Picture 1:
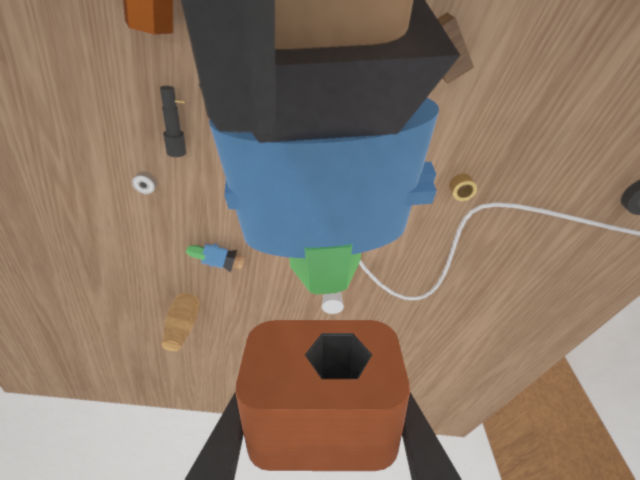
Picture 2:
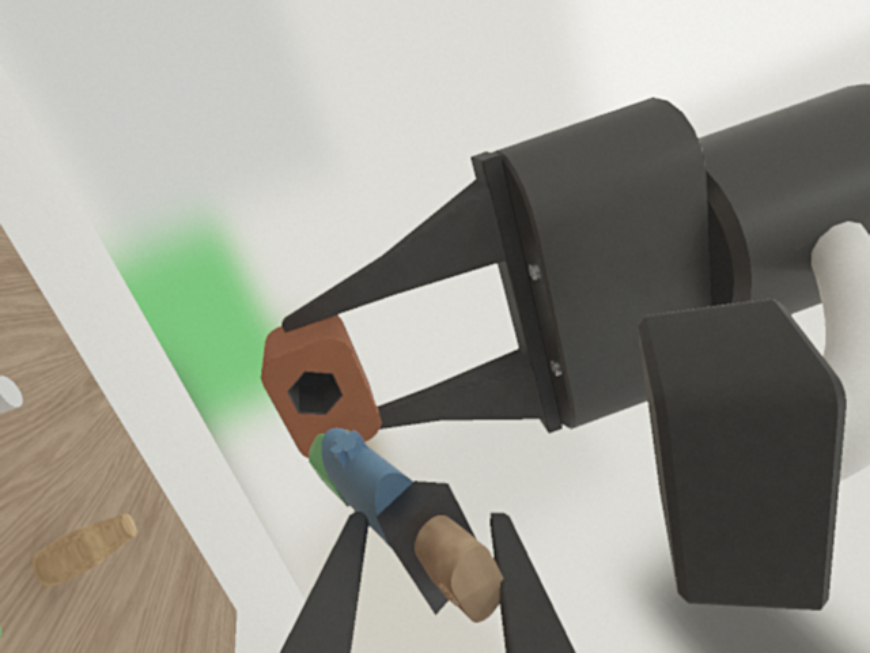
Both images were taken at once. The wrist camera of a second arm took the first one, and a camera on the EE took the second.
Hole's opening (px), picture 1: [338, 354]
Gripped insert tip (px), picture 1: [325, 280]
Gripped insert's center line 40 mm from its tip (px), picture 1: [325, 109]
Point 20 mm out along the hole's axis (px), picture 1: [340, 288]
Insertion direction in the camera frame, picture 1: [0.01, 0.86, 0.51]
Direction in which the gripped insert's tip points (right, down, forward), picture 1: [0.01, 0.60, 0.80]
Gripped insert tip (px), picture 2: [323, 445]
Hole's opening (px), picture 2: [315, 393]
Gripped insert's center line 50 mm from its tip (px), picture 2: [444, 553]
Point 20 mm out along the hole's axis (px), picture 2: [318, 431]
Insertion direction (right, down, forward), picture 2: [-0.26, -0.36, 0.89]
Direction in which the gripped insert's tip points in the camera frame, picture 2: [-0.61, -0.20, 0.77]
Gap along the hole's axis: 22 mm
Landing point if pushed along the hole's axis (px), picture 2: [319, 402]
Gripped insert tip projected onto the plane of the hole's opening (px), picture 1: [325, 354]

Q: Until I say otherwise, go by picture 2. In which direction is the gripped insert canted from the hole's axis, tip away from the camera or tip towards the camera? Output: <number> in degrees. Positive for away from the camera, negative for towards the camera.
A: +7.0

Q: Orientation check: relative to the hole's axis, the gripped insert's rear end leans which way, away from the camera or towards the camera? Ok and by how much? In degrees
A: Towards, 7.0°

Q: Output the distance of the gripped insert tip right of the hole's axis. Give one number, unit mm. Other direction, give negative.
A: +1

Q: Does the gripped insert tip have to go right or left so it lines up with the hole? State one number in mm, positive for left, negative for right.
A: +1

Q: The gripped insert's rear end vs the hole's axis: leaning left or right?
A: Right

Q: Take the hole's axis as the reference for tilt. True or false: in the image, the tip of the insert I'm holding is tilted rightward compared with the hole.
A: False

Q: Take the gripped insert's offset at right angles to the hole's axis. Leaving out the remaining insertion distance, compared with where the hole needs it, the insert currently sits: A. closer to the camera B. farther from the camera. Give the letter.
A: B

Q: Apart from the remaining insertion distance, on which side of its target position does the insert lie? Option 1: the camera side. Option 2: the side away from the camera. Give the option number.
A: 2

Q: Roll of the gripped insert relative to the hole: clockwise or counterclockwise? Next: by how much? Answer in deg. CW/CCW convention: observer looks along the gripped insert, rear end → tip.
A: Counterclockwise, 4.9°

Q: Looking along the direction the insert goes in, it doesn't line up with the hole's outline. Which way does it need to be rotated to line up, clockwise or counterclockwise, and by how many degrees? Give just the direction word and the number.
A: clockwise 4.9
